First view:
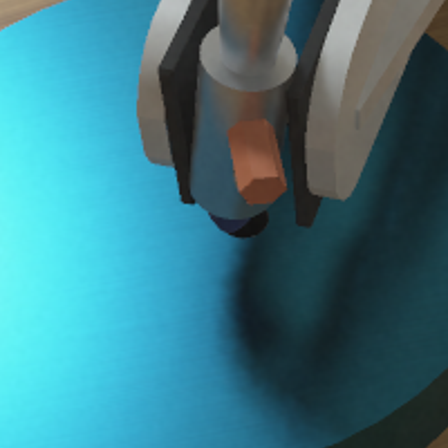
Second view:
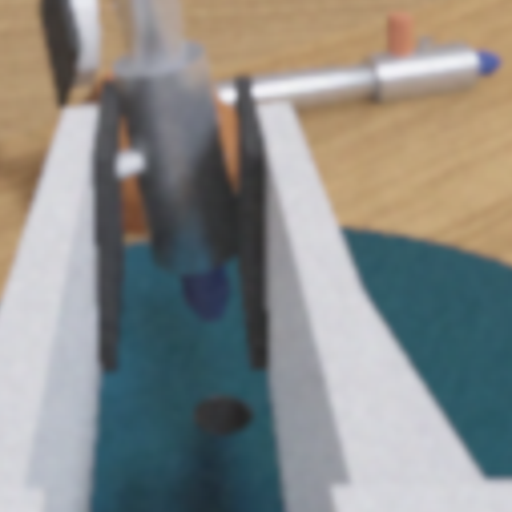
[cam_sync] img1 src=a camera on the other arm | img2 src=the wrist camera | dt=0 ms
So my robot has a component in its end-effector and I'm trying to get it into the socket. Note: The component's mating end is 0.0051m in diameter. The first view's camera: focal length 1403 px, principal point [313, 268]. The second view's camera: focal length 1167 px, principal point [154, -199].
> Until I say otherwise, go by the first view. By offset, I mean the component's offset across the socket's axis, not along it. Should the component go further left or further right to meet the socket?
right
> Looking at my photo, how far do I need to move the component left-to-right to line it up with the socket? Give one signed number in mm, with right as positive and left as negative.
+2 mm
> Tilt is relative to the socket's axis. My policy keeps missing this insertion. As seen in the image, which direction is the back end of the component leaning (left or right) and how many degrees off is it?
Right, 9 degrees
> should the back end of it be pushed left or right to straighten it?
left
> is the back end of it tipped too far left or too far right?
right
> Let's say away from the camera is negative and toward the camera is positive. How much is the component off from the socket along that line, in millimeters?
+6 mm
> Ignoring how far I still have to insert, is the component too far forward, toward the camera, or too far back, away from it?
It's too far forward.
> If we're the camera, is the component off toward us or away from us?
toward us
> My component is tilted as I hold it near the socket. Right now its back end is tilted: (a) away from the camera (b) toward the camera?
b
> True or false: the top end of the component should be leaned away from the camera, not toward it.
True
